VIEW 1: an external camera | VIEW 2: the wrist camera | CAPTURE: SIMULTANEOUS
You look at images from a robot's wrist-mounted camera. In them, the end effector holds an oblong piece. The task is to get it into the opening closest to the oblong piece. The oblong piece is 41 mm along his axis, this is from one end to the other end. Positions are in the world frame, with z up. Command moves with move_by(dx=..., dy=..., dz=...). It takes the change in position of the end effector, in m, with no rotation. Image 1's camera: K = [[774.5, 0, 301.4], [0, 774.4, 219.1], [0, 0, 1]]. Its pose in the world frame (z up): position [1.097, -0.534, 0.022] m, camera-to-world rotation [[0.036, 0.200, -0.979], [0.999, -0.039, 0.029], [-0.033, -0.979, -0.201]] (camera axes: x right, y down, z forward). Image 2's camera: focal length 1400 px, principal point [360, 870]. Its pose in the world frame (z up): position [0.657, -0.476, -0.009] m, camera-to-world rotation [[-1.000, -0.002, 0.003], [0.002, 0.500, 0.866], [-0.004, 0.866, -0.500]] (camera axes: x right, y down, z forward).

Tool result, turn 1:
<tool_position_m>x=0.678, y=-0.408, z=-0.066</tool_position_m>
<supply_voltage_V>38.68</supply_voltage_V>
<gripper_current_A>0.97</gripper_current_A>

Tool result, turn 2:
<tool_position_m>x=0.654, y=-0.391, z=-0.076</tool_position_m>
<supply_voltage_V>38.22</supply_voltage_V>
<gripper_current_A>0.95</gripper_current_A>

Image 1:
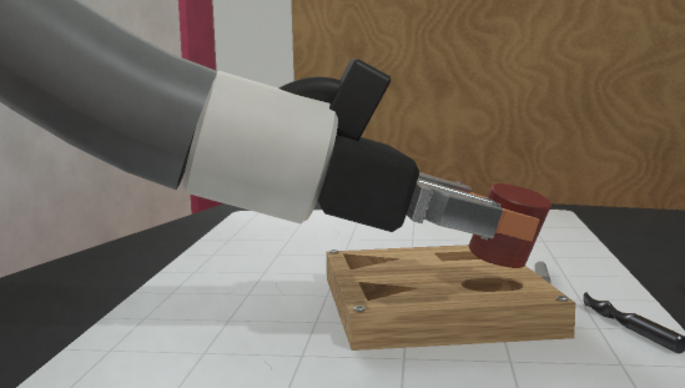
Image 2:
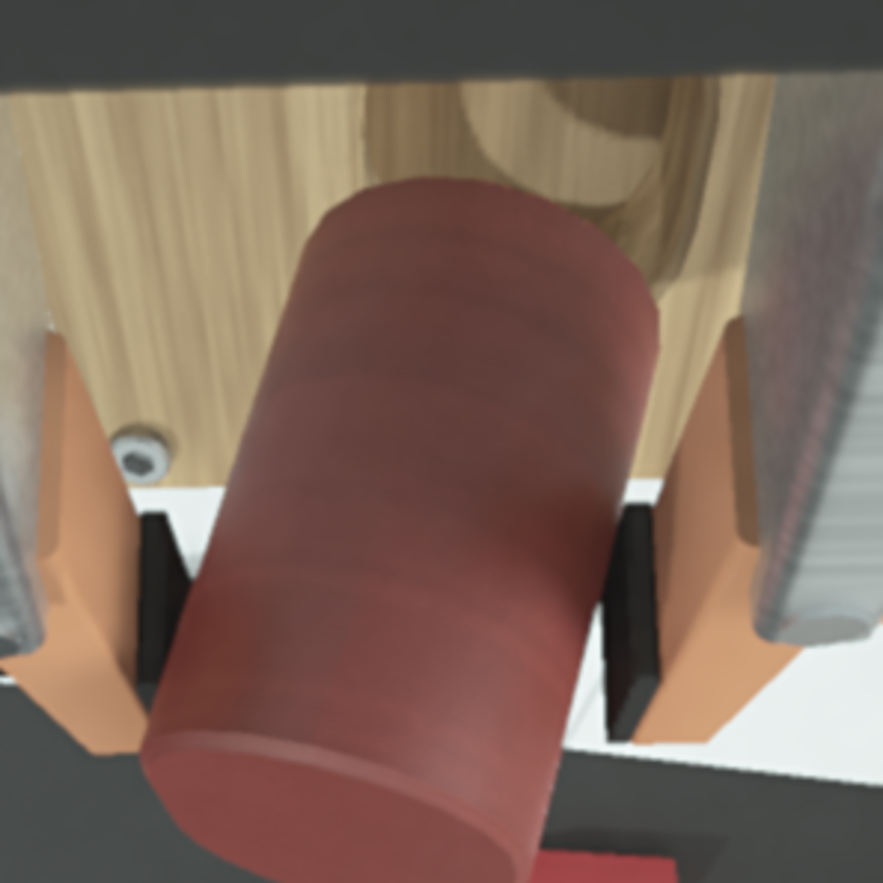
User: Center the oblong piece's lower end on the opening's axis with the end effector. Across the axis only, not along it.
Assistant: move_by(dx=-0.005, dy=-0.001, dz=0.000)
